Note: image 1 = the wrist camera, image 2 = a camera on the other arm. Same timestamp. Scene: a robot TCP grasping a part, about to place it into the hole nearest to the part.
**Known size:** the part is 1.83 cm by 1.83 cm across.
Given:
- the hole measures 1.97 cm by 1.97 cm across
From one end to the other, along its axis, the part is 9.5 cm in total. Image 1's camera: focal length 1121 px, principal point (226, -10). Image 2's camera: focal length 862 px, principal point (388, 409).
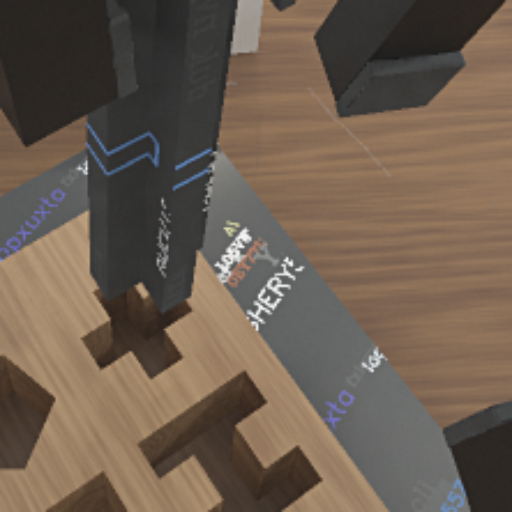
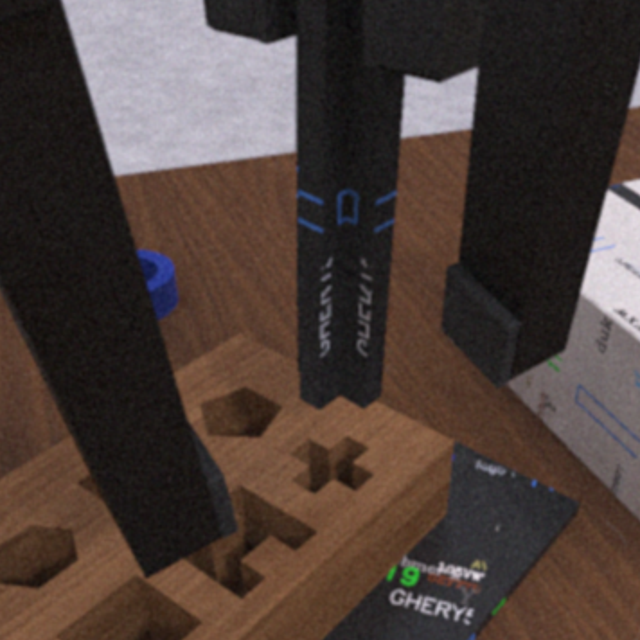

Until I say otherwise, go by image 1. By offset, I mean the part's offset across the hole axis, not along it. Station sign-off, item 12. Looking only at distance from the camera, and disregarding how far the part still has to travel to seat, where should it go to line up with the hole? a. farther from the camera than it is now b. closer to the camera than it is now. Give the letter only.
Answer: b
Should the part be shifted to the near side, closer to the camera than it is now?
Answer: Yes
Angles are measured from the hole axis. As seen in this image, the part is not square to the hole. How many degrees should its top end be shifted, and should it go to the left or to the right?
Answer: 2 degrees, to the left
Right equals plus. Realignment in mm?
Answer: -2.1 mm
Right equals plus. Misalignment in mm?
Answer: 2.1 mm
